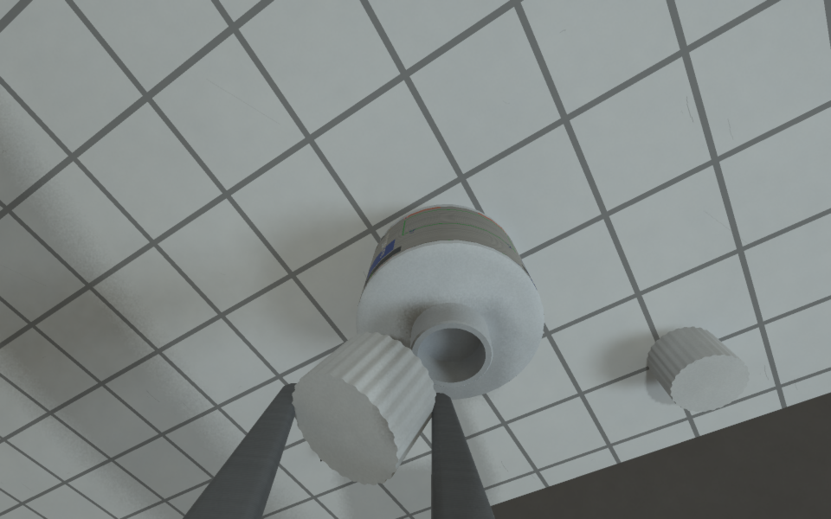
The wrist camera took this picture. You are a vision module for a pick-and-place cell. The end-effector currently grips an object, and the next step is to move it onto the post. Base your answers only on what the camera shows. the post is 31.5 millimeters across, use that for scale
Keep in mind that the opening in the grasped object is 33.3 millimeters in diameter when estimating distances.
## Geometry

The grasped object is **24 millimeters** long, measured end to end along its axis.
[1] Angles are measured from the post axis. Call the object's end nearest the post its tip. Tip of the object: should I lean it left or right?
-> Left.
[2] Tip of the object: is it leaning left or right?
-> Right.
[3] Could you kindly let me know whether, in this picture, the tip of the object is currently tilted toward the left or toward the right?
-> The tip is tilted toward the right.
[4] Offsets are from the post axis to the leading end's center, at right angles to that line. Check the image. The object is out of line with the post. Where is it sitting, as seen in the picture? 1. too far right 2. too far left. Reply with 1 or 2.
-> 2
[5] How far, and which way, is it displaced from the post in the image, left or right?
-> 23.6 mm left
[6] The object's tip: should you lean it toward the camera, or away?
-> toward
